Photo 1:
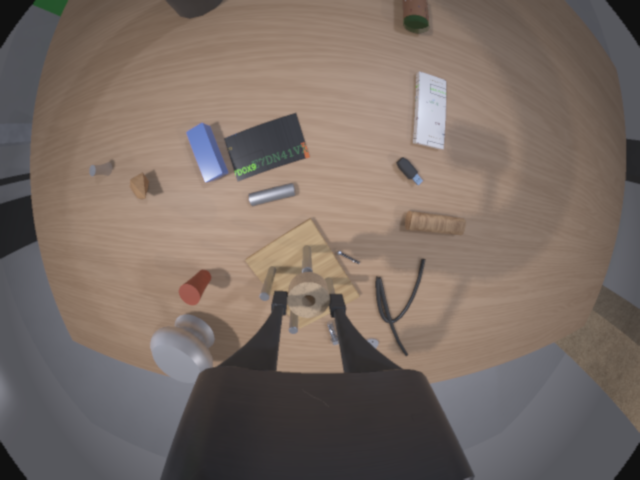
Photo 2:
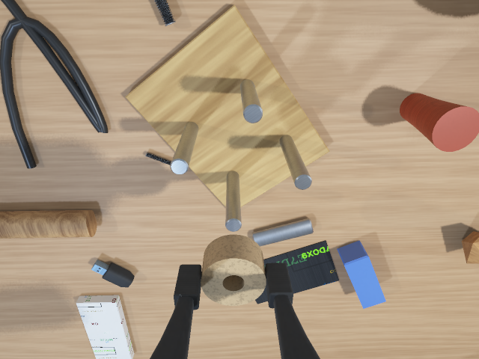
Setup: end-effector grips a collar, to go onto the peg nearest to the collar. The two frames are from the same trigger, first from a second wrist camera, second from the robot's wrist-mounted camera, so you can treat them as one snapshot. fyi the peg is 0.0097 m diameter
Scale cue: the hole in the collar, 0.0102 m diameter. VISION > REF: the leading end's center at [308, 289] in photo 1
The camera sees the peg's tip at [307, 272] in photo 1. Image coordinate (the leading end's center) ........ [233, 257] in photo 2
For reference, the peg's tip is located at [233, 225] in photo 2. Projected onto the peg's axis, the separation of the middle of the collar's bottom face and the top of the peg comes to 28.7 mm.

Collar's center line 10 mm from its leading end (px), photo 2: [233, 271]
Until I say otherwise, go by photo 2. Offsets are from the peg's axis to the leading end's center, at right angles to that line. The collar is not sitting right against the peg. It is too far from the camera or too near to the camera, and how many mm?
Too near to the camera, by 1 mm.
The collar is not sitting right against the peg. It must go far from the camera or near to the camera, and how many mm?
Far from the camera, by 1 mm.
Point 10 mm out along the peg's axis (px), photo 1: [307, 277]
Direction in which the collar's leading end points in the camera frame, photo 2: [-0.02, -0.47, 0.88]
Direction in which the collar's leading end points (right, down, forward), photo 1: [-0.06, -0.31, 0.95]
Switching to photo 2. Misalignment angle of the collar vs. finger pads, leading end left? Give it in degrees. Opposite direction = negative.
0
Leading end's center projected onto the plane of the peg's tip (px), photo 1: [307, 273]
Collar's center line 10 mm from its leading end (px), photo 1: [308, 295]
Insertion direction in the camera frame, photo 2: [-0.02, -0.47, 0.88]
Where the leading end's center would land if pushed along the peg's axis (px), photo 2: [232, 224]
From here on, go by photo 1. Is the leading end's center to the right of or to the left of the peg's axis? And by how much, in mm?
0 mm
